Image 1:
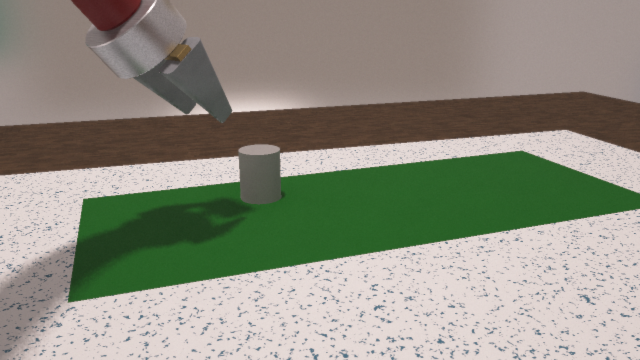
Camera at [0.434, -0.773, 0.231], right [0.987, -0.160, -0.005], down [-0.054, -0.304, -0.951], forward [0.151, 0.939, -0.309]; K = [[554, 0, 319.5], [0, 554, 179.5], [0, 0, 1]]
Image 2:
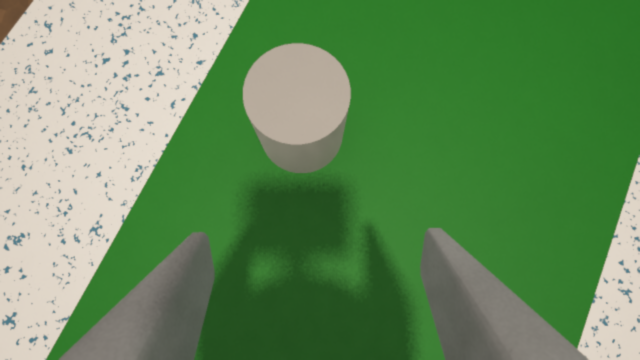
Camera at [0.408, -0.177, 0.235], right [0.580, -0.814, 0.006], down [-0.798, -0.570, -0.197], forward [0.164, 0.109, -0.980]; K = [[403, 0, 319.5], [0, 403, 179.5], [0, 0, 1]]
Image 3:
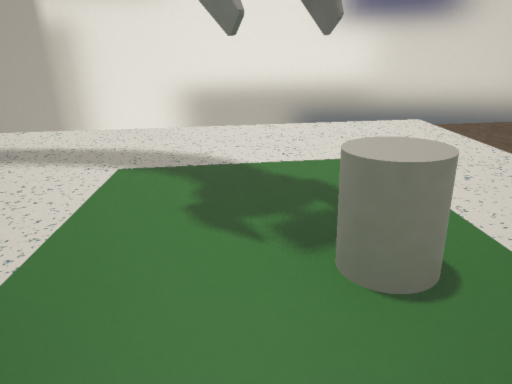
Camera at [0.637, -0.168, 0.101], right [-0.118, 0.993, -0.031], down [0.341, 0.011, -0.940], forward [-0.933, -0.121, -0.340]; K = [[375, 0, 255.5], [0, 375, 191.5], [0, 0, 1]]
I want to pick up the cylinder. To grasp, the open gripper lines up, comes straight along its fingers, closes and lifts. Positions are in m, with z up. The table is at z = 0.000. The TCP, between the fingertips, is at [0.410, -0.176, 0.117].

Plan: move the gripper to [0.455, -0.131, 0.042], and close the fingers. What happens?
It's held firmly, and lifts cleanly.

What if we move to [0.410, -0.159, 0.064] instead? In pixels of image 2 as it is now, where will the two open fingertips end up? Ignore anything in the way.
[212, 233] and [357, 230]

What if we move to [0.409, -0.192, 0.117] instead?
[255, 290] and [469, 286]
